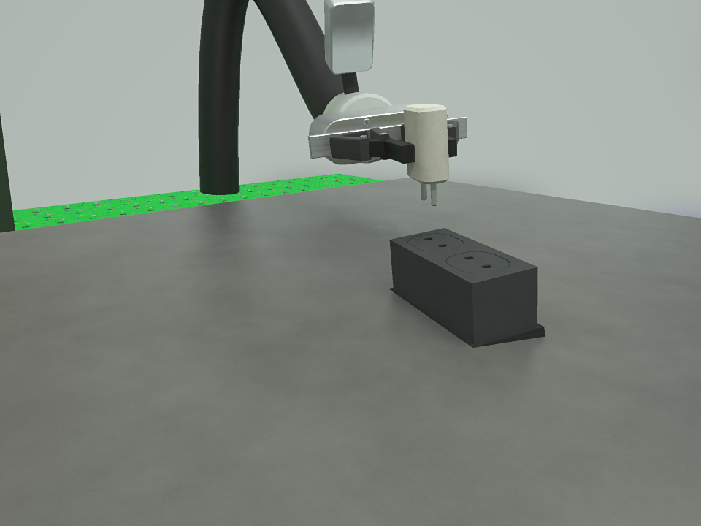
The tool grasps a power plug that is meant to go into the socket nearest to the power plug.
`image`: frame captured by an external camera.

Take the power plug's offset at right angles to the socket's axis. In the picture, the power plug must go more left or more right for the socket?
More right
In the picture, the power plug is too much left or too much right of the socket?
Too much left
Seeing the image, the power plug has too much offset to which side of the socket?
The left
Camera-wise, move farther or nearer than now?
Nearer
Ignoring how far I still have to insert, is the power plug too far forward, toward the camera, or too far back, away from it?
It's too far back.
